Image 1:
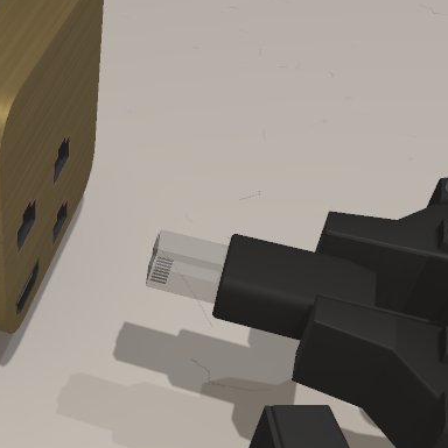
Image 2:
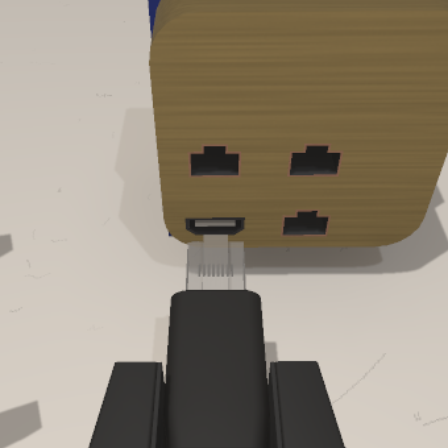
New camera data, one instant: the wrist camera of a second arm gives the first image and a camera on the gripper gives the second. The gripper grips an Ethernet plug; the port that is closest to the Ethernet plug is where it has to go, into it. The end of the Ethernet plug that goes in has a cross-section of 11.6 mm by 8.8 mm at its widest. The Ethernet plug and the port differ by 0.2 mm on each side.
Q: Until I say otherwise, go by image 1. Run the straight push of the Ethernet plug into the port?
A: Yes. It's lined up and straight, so slide it straight in.
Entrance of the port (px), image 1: [26, 225]
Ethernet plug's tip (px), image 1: [153, 257]
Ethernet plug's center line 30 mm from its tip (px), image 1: [294, 292]
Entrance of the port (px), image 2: [214, 164]
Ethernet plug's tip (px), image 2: [215, 251]
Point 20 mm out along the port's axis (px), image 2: [215, 220]
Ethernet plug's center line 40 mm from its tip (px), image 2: [216, 434]
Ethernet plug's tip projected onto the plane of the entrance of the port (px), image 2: [215, 164]
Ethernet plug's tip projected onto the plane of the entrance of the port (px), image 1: [26, 225]
